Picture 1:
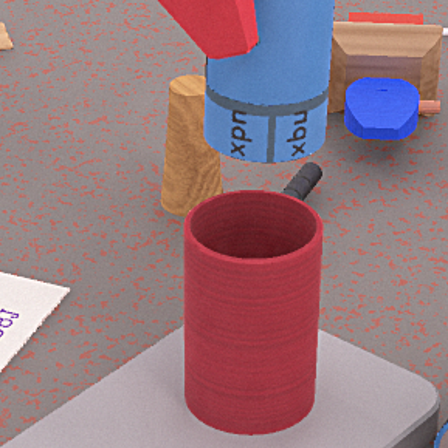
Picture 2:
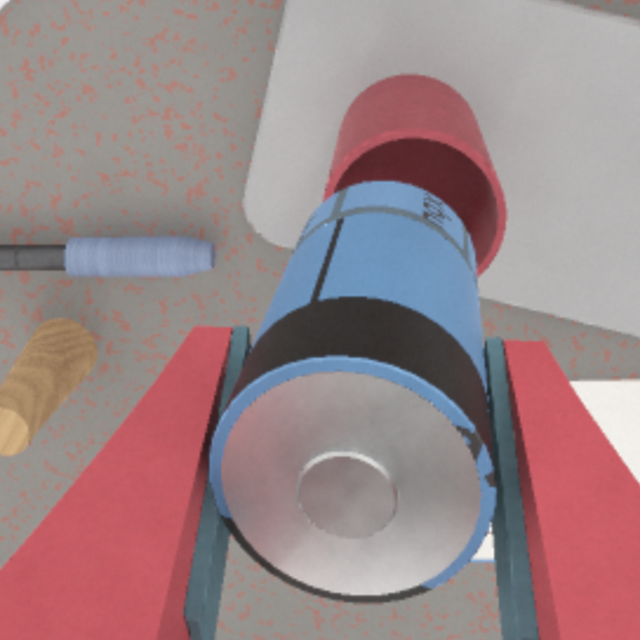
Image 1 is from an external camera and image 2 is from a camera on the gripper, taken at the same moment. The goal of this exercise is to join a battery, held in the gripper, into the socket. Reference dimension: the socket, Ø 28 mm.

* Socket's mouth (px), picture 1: [253, 224]
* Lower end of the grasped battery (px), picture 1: [264, 136]
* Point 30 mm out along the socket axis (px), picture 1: [256, 102]
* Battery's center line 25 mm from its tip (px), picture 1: [269, 26]
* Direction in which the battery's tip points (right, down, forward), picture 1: [-0.01, 0.81, 0.59]
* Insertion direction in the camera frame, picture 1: [0.01, 0.78, 0.62]
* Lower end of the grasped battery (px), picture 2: [384, 265]
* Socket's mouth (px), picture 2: [412, 218]
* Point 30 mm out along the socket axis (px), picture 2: [417, 297]
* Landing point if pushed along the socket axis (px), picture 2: [386, 217]
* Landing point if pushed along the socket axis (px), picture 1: [262, 215]
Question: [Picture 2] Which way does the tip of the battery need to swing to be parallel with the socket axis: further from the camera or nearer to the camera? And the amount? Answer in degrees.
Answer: Nearer, 0.2 degrees
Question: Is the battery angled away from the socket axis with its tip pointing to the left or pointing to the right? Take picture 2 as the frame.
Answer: Right
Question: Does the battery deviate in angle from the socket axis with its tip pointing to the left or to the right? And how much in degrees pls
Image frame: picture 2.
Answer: Right, 3.1 degrees
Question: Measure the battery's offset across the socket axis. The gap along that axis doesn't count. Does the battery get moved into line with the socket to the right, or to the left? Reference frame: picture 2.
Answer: right
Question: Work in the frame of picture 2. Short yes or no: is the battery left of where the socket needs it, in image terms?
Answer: Yes
